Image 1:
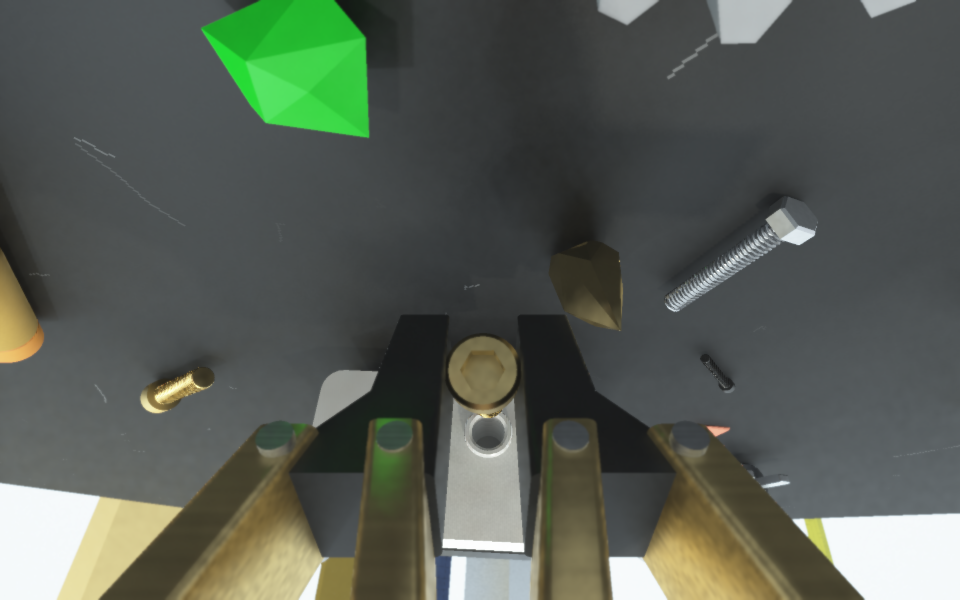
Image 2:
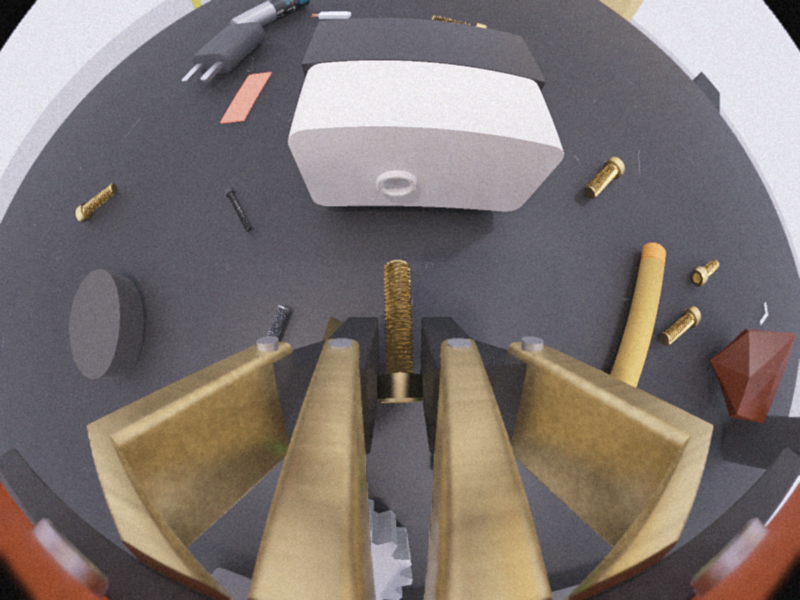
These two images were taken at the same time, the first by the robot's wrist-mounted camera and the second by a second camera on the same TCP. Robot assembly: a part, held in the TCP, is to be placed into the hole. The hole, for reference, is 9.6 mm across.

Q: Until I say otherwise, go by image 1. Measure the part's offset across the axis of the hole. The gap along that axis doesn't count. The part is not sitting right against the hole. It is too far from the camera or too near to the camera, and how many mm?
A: Too near to the camera, by 0.9 mm.

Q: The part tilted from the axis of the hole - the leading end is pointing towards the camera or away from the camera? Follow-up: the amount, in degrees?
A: Away, 12°

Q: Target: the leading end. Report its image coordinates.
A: (488, 401)

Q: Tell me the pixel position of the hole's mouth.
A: (488, 430)

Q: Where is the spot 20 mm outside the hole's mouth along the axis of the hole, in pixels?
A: (488, 409)

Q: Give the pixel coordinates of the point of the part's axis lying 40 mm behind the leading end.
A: (482, 370)

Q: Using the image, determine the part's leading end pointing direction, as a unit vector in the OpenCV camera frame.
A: [0.03, 0.33, 0.94]

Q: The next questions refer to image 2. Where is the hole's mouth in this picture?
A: (396, 187)

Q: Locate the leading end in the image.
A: (396, 265)

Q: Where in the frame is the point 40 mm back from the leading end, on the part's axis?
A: (400, 400)

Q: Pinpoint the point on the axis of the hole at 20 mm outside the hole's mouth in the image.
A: (396, 240)

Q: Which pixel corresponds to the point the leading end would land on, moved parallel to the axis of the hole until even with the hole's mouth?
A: (396, 185)

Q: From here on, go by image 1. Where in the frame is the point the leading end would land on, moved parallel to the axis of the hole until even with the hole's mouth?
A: (488, 434)

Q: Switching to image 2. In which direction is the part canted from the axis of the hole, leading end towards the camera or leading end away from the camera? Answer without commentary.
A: Away

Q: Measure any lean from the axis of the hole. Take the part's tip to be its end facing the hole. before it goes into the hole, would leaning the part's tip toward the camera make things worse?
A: no

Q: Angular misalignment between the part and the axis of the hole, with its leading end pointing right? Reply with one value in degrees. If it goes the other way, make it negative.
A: -1
